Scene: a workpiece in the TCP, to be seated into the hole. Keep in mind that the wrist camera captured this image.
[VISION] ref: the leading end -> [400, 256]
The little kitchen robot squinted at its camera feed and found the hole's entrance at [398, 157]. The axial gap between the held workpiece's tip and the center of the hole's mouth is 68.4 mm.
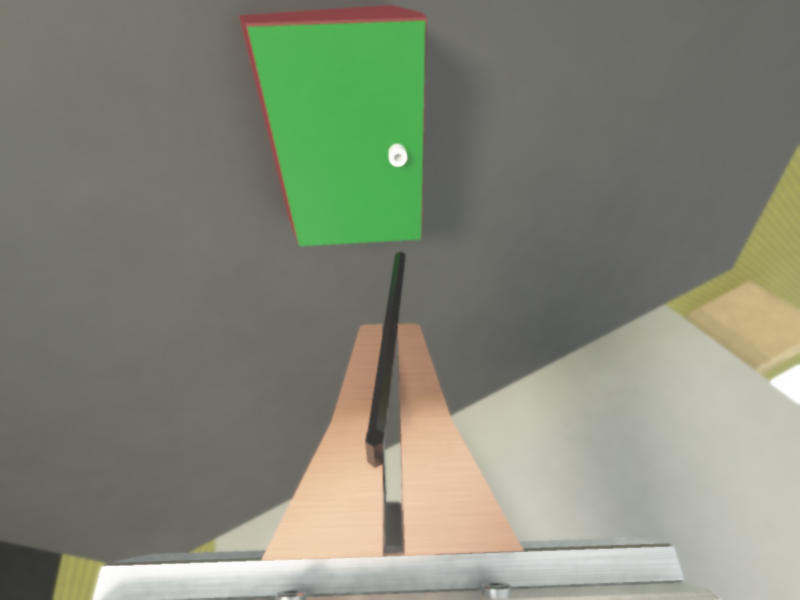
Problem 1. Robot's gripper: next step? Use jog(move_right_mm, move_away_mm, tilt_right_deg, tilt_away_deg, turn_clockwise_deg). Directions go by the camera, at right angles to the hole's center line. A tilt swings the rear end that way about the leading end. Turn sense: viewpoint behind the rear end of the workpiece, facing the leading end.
jog(4.3, -4.1, 8, 4, -1)
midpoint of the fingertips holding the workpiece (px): [389, 326]
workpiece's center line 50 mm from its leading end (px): [384, 377]
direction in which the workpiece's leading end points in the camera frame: [0.07, -0.63, 0.77]
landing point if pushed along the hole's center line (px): [389, 167]
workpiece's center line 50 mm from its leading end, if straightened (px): [416, 385]
